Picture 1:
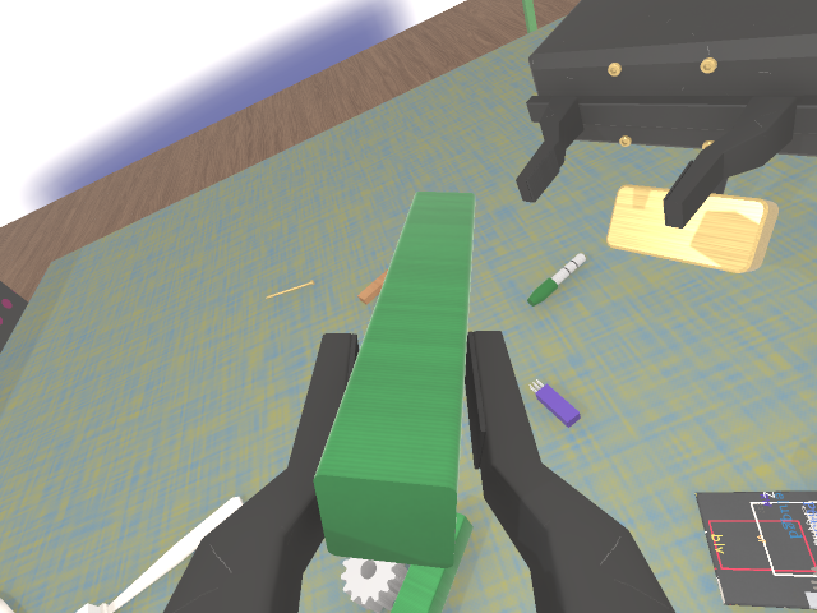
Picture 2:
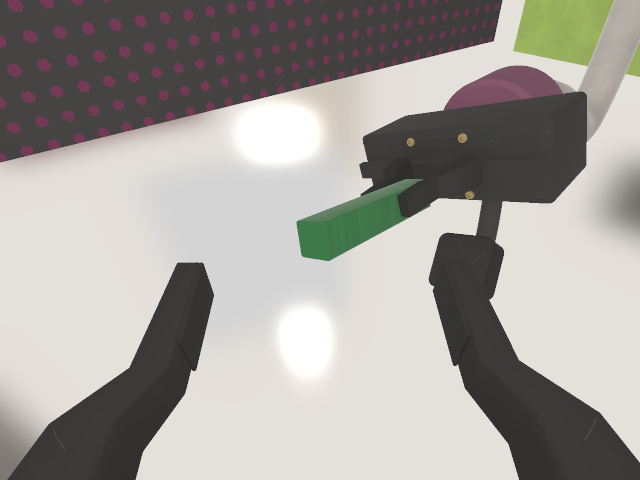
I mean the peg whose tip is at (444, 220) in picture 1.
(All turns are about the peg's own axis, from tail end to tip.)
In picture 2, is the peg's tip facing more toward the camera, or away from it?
Toward
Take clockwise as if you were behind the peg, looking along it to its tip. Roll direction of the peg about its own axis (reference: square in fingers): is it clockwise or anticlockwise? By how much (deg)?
Anticlockwise, 0.2°
